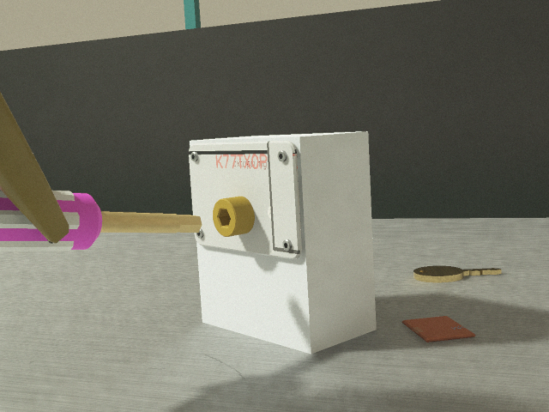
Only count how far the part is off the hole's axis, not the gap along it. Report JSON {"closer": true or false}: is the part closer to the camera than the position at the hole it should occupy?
{"closer": true}

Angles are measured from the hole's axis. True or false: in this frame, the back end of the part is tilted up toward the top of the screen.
True

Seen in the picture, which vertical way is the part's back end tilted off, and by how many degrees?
Up, 9°

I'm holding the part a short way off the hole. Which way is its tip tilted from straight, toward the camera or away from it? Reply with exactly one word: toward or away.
away

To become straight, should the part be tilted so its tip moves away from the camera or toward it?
It should be tilted so its tip moves toward the camera.
